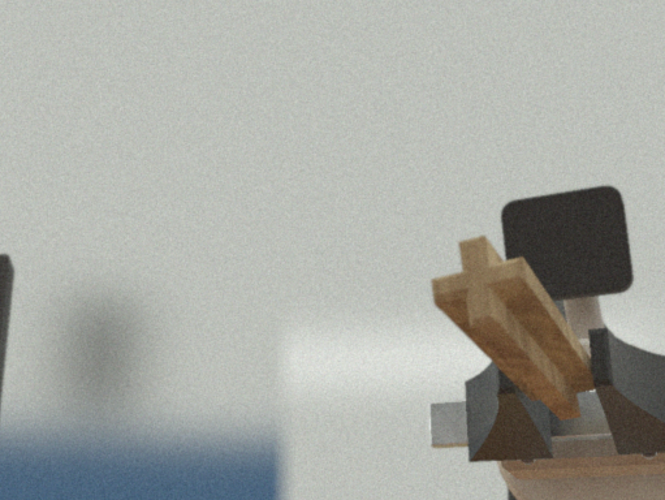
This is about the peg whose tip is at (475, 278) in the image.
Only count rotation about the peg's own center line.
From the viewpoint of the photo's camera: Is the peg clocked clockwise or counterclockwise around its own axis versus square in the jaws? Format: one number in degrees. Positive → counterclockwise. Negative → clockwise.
+5
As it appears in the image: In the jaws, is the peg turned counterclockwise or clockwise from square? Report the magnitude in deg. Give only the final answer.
Counterclockwise, 5°
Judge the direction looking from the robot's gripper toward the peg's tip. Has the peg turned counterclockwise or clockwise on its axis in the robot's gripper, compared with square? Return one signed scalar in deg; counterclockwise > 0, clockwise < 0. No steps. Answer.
-5
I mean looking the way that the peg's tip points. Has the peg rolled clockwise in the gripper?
Yes
